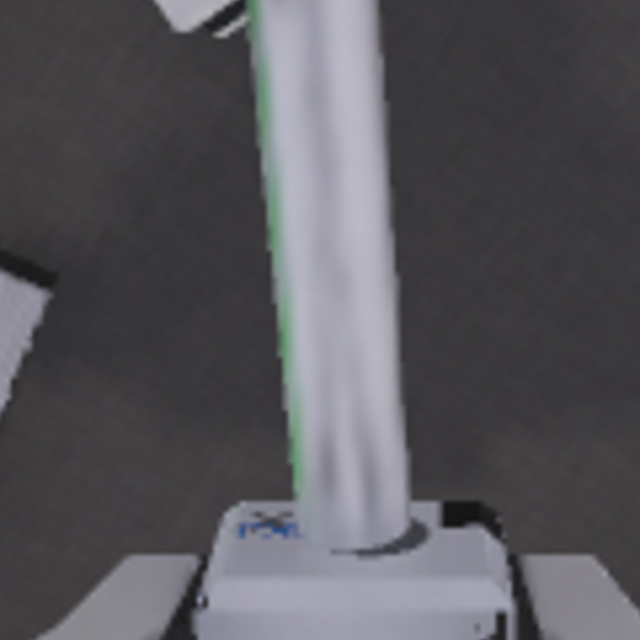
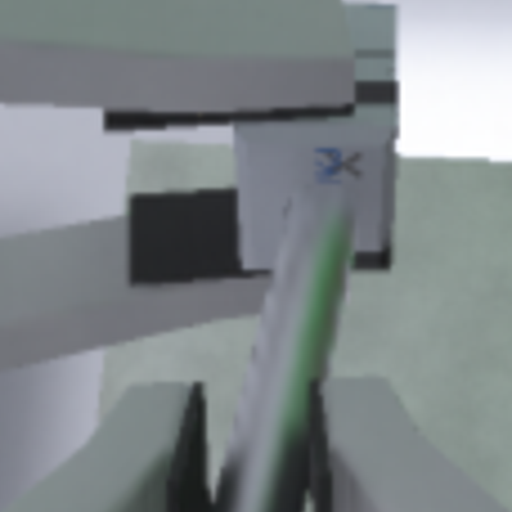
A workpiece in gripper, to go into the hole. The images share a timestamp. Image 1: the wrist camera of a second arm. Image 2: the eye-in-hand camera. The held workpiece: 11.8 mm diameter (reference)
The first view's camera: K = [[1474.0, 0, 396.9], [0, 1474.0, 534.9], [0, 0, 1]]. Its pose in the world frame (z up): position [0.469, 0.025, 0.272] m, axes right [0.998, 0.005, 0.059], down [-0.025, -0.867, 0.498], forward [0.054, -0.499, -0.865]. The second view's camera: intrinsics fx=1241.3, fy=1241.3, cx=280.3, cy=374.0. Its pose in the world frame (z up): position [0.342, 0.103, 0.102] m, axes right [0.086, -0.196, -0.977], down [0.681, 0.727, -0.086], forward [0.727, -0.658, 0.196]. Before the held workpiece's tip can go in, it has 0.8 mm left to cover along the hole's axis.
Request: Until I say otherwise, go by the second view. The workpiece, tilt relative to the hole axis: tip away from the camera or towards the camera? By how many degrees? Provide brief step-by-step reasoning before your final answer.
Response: If it were straight, the workpiece would be seen about 40° from end-on
It's seen about 37° from end-on
Its tail end leans 40 - 37 = 3° towards the camera, so its tip points away from the camera
So: away, 3°
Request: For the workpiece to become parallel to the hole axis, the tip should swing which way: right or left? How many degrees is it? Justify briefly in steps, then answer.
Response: Tip at (325, 212)
50 mm back along its center line: (275, 432)
If it were straight, that would be at (313, 448)
The difference has a component of 39.1 px left
At about 7.38 px/mm, that's 39.1 / 7.38 = 5.3 mm
Its tail end leans asin(5.3 / 50) = 6° that way, so its tip points right
So: left, 6°
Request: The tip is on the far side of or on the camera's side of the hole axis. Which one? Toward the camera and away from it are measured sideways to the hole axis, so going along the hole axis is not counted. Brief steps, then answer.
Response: The second view: tip at (325, 212), hole at (321, 216)
The first view: tip at (354, 524), hole at (370, 533)
Let g be the gap along the axis, d the offset away from the second view's camera, and s the offset to the right in the second view
s ≈ 0.5 mm
In the second view it looks -0.8 mm out along the axis: 0.64 g + 0.77 d = -0.8
In the first view it looks 1.0 mm out along the axis: 0.93 g - 0.02 d + 0.37 s = 1.0
Solving: g = 0.8 mm, d = -1.7 mm
So: camera's side
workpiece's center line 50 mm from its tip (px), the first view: (314, 26)
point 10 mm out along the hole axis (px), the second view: (319, 257)
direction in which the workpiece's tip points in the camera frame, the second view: [0.16, -0.69, 0.71]
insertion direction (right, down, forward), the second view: [0.06, -0.73, 0.68]
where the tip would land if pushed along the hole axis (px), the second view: (325, 208)
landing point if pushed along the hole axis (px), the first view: (354, 531)
